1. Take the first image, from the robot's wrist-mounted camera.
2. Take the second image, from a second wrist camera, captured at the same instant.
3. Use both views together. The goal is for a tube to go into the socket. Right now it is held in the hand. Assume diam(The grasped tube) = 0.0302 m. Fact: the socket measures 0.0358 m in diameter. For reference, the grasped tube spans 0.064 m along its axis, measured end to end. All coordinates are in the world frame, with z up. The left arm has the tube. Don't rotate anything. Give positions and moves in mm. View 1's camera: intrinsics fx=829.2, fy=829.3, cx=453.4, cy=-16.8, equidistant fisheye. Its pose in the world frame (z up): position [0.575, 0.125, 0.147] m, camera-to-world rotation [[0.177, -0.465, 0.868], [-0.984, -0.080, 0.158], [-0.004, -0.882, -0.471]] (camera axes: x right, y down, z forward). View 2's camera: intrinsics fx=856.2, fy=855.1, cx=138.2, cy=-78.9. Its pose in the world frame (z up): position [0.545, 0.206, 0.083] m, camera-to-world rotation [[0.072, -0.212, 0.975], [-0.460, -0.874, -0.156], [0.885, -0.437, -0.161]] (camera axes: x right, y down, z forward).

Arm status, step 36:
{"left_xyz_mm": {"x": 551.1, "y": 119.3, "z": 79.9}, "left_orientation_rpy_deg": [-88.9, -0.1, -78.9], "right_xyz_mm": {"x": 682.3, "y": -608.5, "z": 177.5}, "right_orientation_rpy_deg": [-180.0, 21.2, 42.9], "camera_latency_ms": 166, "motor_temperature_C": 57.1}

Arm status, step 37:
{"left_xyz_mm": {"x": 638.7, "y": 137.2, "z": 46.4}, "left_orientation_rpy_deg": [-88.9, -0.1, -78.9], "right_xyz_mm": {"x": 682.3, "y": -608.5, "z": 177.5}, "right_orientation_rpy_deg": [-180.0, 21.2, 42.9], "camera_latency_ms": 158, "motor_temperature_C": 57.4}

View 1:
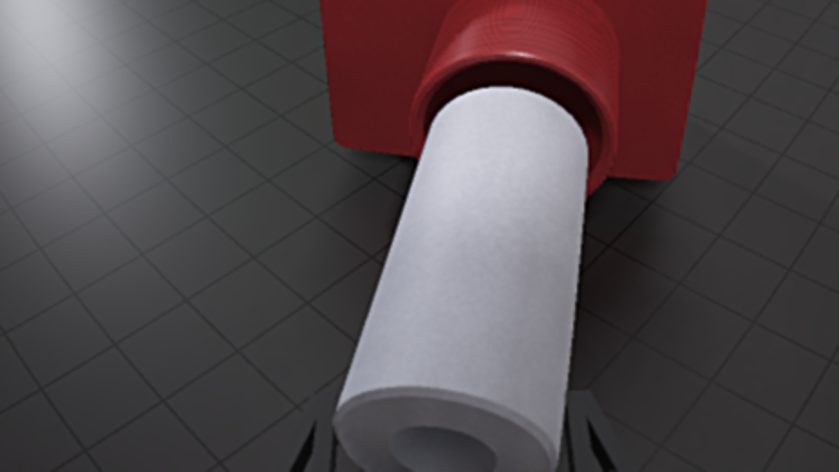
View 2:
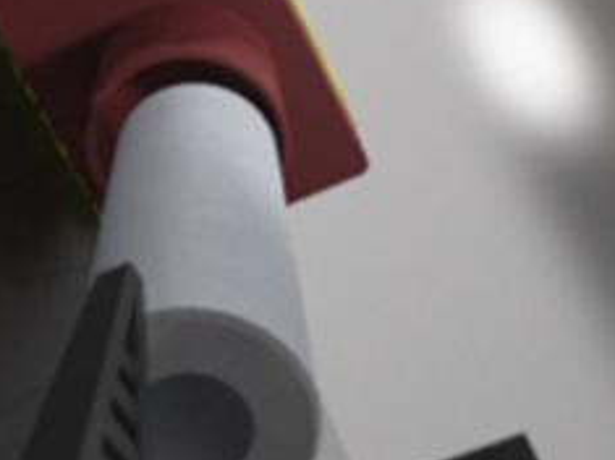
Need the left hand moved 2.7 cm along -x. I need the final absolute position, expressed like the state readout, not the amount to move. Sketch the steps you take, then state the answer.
Now at {"x": 638.7, "y": 137.2, "z": 46.4}
Move by {"x": -27.0, "y": 0.0, "z": 0.0}
x: 638.7 - 27.0 = 611.7
y: 137.2 + 0.0 = 137.2
z: 46.4 + 0.0 = 46.4
So: {"x": 611.7, "y": 137.2, "z": 46.4}

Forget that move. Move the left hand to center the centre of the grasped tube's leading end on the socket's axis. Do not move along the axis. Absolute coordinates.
{"x": 638.7, "y": 137.1, "z": 43.8}
